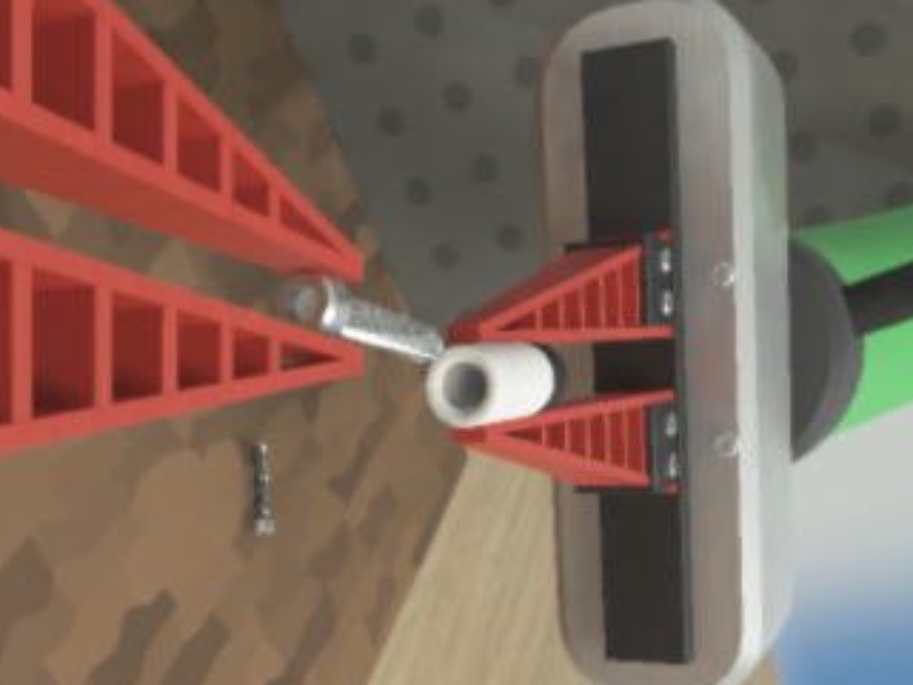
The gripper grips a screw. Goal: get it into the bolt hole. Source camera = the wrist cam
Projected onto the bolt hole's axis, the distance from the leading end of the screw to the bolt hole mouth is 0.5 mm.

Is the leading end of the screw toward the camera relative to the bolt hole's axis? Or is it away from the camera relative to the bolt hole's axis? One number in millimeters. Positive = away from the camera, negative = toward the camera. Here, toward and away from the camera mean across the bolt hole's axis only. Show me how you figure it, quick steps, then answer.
Tip at (426, 343), bolt hole at (460, 386)
Gap along the axis ≈ 0.5 mm
Pushed straight in, it lands at (428, 343)
Its miss has a component of 29.2 px away from the camera
Scale that way ≈ 6.78 px/mm
Offset = 29.2 / 6.78 = 4.3 mm
Answer: 4.3
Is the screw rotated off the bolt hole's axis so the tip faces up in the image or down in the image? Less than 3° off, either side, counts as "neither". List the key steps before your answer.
Tip at (426, 343)
30 mm back along its center line: (312, 306)
If it were straight, that would be at (308, 348)
The difference has a component of 41.1 px up in the image
At about 9.17 px/mm, that's 41.1 / 9.17 = 4.5 mm
Its tail end leans asin(4.5 / 30) = 9° that way, so its tip points down in the image
Answer: Down
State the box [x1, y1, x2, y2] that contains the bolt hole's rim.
[438, 362, 483, 411]
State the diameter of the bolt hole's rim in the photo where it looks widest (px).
49
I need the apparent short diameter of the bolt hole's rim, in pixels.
44
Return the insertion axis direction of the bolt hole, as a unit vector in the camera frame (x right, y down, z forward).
[0.43, -0.15, 0.89]
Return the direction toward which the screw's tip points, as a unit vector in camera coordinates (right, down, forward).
[0.41, 0.00, 0.91]
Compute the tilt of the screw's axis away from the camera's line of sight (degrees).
26
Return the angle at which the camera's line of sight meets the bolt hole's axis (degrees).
24
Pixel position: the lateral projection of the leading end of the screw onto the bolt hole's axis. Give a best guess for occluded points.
(459, 386)
